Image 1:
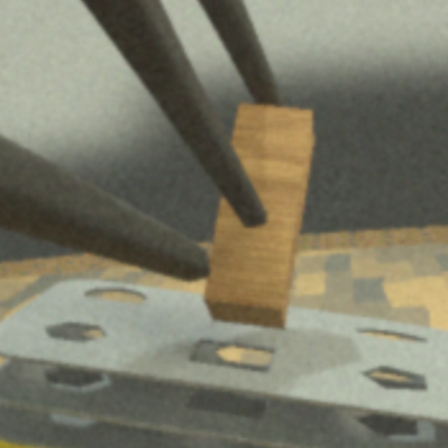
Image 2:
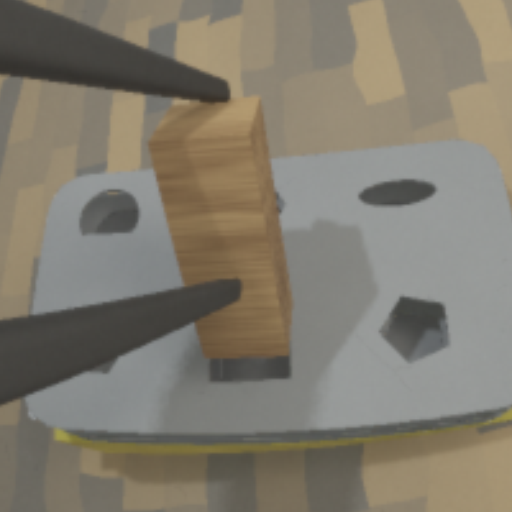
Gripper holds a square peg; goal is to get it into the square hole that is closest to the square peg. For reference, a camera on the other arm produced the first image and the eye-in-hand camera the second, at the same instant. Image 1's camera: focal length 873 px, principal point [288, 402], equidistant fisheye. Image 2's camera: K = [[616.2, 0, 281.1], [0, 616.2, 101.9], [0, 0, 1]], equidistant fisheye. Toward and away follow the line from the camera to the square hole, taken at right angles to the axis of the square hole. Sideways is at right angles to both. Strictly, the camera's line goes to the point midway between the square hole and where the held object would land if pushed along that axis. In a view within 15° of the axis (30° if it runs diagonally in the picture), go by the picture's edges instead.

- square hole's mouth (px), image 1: [232, 354]
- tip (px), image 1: [245, 315]
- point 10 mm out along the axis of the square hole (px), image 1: [236, 326]
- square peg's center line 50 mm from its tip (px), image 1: [267, 180]
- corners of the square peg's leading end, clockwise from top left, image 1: [203, 299], [281, 309], [285, 330], [212, 320]
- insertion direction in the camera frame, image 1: [-0.13, 0.92, 0.36]
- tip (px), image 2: [250, 329]
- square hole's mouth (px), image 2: [249, 342]
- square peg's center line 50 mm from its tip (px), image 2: [221, 193]
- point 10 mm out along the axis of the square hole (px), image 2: [244, 334]
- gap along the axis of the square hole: 14 mm
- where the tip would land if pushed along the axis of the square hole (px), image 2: [257, 341]
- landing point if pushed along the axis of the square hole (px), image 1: [240, 355]

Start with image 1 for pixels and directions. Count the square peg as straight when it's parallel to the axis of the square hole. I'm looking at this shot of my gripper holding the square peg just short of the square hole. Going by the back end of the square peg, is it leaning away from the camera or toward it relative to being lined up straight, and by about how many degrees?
Away from the camera, 31°

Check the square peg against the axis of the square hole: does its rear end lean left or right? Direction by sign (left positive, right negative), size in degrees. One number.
-3

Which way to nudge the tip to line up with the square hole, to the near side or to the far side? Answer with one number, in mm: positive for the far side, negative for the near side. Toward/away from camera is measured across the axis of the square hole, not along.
0

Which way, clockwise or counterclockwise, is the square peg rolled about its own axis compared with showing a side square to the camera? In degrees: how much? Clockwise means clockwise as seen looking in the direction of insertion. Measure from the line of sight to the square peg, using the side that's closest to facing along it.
clockwise, 7°

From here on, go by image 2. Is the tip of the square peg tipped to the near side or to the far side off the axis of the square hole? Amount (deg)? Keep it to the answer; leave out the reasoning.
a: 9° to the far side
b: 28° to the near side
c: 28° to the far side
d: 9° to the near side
b

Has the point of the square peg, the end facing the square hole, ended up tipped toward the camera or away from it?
Toward the camera
